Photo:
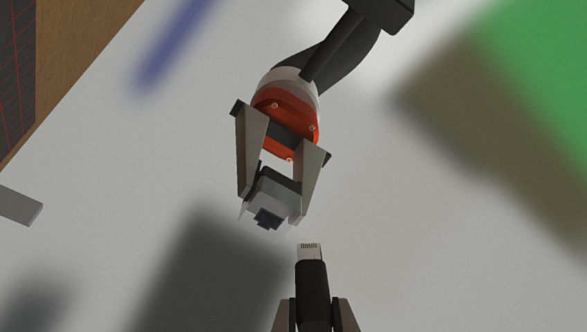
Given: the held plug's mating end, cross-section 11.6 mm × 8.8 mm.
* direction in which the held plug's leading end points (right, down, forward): [-0.01, -0.41, 0.91]

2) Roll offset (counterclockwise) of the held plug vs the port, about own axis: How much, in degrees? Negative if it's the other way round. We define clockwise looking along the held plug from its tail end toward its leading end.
+34

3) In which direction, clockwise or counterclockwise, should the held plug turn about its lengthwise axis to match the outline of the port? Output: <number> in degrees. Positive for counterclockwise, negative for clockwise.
-34
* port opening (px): (268, 219)

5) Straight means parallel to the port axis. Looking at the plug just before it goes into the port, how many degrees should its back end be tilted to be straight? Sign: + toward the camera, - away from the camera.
-4°

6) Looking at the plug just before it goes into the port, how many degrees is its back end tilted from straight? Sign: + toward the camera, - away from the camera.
+4°
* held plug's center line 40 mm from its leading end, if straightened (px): (310, 317)
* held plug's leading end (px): (308, 248)

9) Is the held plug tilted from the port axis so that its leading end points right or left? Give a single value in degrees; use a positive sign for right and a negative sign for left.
-2

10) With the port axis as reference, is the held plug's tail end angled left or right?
right
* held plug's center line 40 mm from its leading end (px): (313, 312)
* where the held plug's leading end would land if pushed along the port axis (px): (308, 232)

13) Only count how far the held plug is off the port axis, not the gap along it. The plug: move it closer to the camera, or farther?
Closer

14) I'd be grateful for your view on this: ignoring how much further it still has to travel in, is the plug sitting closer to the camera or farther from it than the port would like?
farther
